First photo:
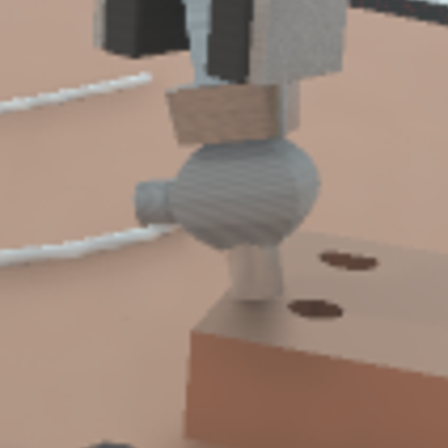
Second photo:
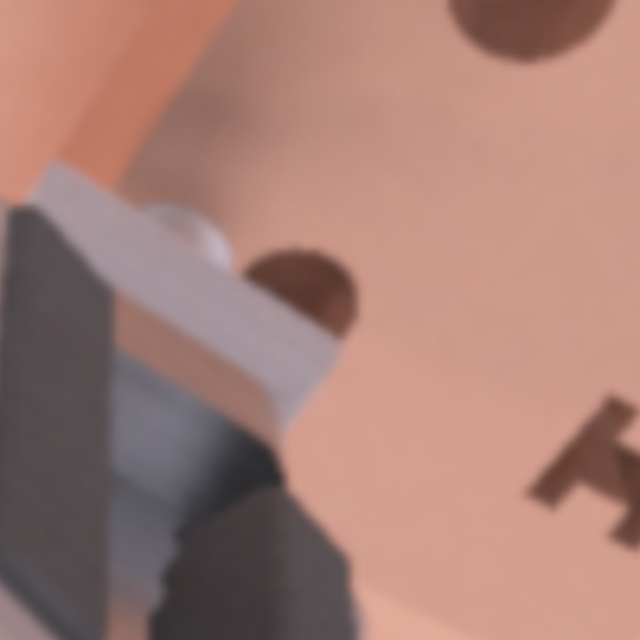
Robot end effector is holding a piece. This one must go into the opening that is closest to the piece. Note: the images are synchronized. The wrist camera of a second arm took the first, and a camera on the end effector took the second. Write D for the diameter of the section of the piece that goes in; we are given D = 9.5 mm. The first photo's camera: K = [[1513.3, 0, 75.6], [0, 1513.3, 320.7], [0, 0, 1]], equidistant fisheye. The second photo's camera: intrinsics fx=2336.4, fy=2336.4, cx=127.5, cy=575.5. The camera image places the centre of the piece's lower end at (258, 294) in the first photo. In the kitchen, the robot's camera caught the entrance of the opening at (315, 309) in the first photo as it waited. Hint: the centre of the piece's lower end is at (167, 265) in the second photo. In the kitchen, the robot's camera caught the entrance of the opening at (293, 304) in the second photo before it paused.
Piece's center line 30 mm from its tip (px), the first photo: (238, 124)
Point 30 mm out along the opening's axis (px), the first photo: (332, 142)
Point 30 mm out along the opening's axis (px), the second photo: (315, 554)
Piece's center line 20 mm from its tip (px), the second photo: (124, 369)
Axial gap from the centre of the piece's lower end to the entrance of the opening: 1.3 mm
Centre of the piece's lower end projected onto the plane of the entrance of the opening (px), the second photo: (167, 256)
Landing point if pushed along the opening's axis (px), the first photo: (257, 301)

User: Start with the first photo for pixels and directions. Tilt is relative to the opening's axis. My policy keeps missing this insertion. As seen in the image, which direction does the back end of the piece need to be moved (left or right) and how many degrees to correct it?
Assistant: Right, 11.7 degrees

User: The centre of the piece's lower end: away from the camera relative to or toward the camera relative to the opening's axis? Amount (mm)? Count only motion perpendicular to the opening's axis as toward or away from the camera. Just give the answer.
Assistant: Away, 0.9 mm

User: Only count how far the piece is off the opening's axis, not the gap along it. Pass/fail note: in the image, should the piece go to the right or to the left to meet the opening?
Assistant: To the right

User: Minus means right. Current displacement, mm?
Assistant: 10.3 mm

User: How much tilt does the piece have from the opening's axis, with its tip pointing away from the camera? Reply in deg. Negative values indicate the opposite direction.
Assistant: -8.2

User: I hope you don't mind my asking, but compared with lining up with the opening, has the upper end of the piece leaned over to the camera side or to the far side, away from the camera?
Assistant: Far side

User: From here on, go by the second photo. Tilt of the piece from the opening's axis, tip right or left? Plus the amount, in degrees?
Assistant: Right, 7.7°
